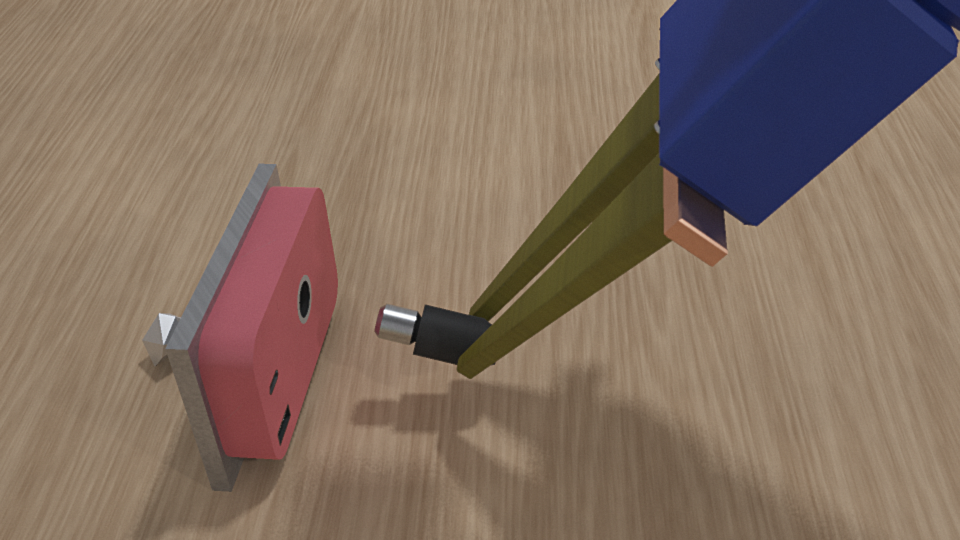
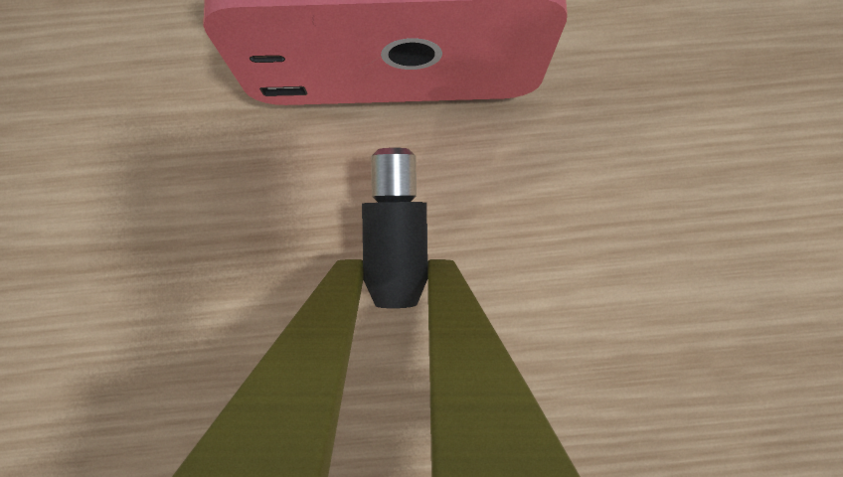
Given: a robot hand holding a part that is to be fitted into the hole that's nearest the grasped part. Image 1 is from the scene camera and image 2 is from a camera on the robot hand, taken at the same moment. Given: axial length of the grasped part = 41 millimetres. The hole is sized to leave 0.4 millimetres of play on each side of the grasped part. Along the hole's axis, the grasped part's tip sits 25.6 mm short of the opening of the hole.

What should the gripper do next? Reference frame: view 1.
Swing the part's rear end 11 deg up in the image and 9 deg toward the camera, pivoting on its tip. Shift the part 5.6 mm up in the image and 2.3 mm away from the camera. Then slide it straight in.
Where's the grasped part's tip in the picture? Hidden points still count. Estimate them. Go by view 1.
x=377, y=319
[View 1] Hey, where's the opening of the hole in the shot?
x=304, y=299
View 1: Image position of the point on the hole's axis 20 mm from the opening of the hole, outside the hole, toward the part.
x=363, y=301
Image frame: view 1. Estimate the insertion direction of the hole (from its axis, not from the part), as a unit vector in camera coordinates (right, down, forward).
[-0.99, -0.04, 0.11]
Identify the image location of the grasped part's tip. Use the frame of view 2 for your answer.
x=393, y=149
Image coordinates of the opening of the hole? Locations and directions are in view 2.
x=411, y=54
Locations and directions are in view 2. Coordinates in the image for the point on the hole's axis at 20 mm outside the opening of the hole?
x=413, y=124
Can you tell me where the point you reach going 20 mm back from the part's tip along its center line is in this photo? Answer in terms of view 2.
x=394, y=225
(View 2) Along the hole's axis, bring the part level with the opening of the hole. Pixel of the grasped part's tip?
x=391, y=60
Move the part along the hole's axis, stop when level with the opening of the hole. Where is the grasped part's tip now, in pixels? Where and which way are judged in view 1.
x=301, y=316
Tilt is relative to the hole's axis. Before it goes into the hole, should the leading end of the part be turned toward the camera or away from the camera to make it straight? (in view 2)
away
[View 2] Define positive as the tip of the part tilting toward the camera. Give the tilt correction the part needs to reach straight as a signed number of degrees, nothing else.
-14
